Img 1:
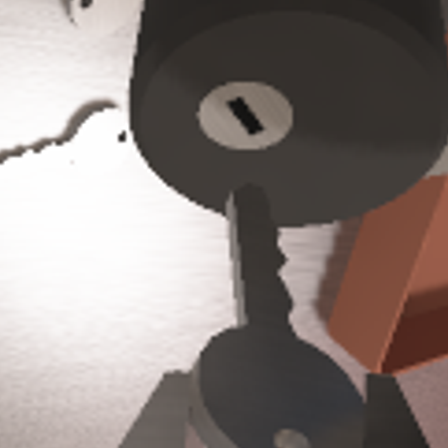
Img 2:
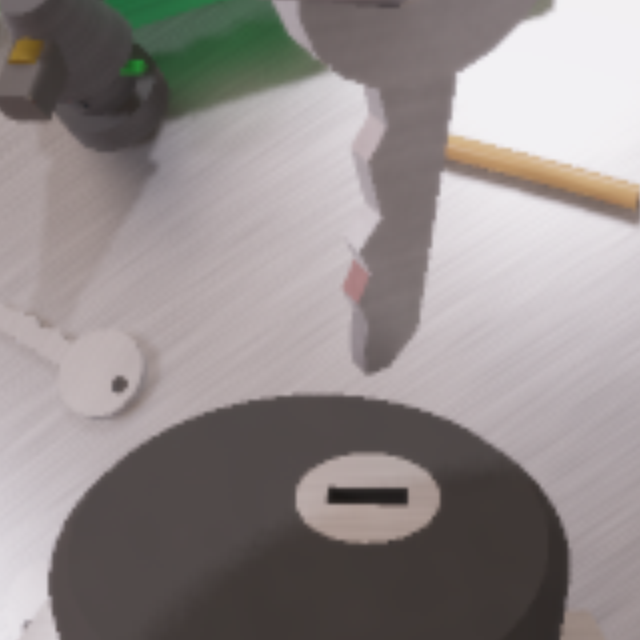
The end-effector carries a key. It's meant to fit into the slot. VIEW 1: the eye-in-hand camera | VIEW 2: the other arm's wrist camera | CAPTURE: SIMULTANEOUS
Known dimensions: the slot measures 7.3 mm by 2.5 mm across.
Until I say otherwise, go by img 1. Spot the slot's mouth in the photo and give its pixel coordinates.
(245, 116)
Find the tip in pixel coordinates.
(252, 191)
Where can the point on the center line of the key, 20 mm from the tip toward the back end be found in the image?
(265, 299)
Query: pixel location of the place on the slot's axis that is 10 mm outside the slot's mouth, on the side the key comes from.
(243, 168)
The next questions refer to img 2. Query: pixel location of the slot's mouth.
(367, 496)
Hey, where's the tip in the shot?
(370, 364)
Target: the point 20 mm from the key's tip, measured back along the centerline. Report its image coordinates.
(396, 153)
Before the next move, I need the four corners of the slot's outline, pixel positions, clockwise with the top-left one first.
(327, 487), (408, 488), (408, 506), (325, 504)
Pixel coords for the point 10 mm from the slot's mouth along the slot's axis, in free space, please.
(367, 404)
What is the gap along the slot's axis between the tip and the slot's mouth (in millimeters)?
15.1 mm
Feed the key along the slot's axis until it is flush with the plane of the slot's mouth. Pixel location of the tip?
(370, 508)
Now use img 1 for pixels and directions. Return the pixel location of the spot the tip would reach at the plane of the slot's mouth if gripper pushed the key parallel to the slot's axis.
(255, 110)
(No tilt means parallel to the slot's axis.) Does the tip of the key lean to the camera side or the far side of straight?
It leans to the far side, by 9.8°.
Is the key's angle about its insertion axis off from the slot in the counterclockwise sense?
Yes.
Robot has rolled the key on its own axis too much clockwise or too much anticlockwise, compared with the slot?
anticlockwise
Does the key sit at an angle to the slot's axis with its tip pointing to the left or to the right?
left
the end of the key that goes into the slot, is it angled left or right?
left
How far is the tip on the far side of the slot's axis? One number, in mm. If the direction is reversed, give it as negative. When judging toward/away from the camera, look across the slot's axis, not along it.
-1.2
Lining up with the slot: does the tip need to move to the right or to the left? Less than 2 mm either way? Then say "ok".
ok
